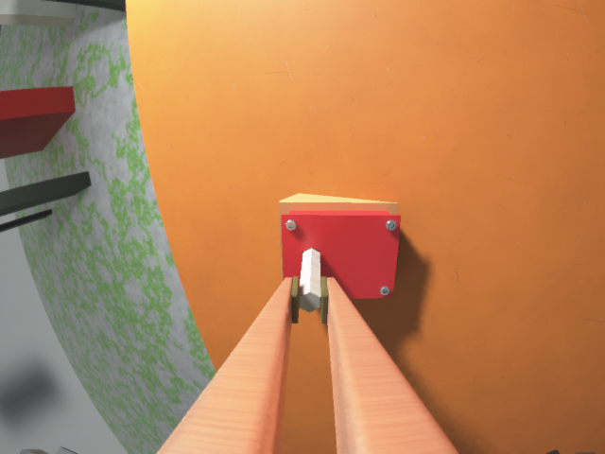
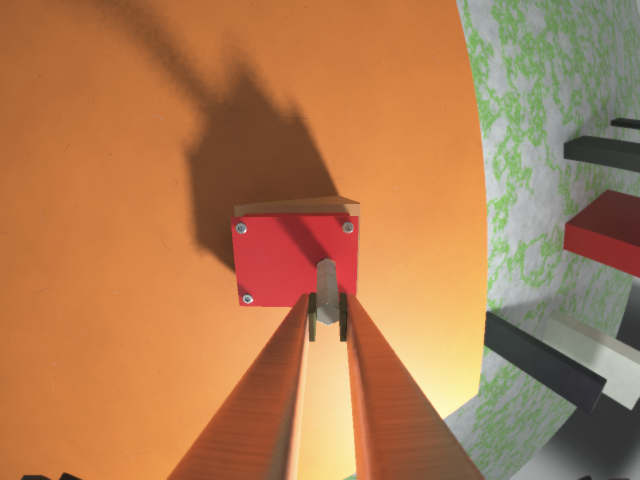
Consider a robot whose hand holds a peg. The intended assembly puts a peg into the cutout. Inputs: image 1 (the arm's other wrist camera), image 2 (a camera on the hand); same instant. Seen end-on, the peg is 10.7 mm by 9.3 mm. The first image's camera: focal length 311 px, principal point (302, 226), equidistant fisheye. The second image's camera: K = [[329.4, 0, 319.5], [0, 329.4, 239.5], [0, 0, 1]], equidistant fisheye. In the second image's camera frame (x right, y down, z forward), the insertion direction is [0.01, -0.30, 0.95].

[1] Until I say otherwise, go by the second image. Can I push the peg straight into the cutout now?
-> Yes. It's lined up and straight, so slide it straight in.
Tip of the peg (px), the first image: (311, 256)
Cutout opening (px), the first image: (311, 256)
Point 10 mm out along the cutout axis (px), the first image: (311, 263)
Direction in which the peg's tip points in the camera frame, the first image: [0.04, -0.30, 0.95]
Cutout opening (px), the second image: (326, 267)
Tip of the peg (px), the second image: (326, 267)
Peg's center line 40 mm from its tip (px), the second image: (327, 303)
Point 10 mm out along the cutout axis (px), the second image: (326, 275)
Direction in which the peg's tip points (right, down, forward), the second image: [0.00, -0.30, 0.95]
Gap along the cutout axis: 0.2 mm
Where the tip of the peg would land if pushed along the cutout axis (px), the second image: (326, 267)
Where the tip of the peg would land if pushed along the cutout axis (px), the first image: (311, 256)
